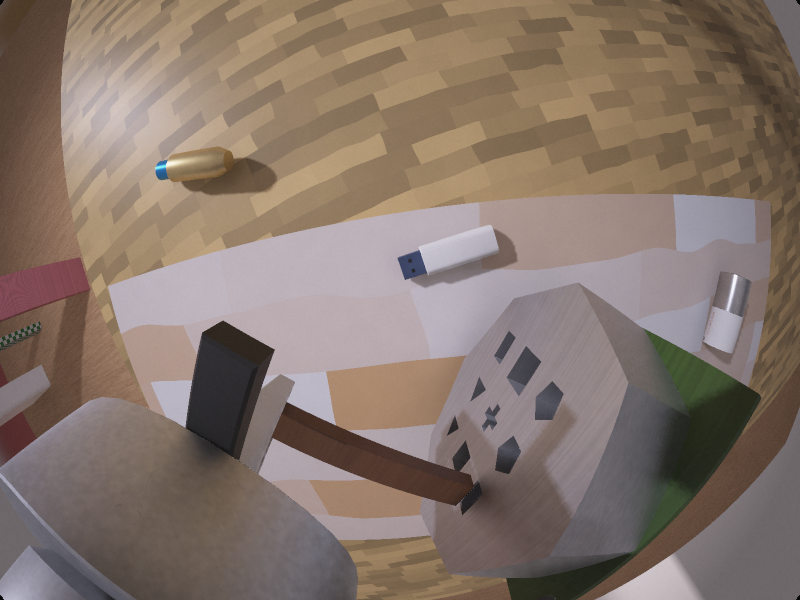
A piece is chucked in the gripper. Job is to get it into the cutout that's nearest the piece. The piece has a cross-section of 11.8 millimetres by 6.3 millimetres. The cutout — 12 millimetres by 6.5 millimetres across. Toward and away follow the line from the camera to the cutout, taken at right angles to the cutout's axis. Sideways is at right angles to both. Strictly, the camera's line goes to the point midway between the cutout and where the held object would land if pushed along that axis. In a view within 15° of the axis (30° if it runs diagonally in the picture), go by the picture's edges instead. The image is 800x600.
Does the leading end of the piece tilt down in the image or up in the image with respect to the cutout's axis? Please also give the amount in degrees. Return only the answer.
Down, 1°
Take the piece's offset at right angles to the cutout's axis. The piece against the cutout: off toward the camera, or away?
away
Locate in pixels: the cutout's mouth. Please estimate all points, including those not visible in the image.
[470, 497]
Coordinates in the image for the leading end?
[464, 490]
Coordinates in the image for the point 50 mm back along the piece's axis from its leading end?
[334, 446]
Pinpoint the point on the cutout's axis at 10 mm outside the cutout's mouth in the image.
[446, 492]
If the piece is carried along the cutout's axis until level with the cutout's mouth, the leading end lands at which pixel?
[468, 491]
